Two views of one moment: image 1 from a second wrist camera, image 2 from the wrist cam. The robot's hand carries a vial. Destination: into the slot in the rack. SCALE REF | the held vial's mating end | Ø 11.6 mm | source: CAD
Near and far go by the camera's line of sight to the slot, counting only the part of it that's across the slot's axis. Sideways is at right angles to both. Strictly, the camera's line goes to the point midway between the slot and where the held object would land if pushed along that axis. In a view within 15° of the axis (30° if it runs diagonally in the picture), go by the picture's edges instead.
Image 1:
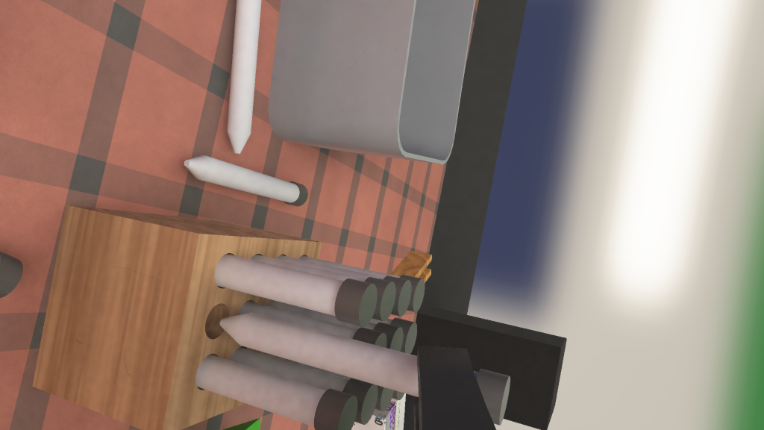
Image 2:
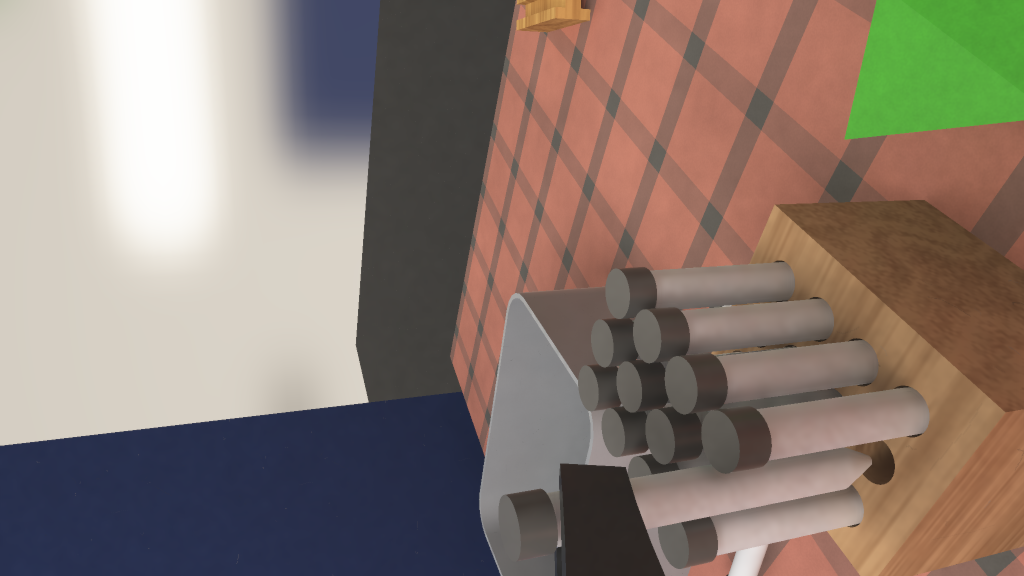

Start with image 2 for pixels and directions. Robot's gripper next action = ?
It's lined up and straight, so guide it straight in.
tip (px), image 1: [222, 322]
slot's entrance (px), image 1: [217, 321]
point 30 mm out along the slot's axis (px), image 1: [289, 341]
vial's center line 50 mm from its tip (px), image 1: [349, 357]
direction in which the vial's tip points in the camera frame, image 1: [-0.92, -0.16, 0.36]
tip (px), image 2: [867, 460]
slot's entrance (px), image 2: [874, 459]
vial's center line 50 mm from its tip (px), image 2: [705, 491]
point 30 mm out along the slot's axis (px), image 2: [781, 477]
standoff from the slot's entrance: 2.1 mm
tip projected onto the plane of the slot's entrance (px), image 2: [873, 459]
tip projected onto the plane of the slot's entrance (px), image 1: [217, 320]
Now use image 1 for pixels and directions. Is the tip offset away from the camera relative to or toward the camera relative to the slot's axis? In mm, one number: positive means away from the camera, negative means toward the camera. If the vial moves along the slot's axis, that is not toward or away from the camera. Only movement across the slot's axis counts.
+0.2
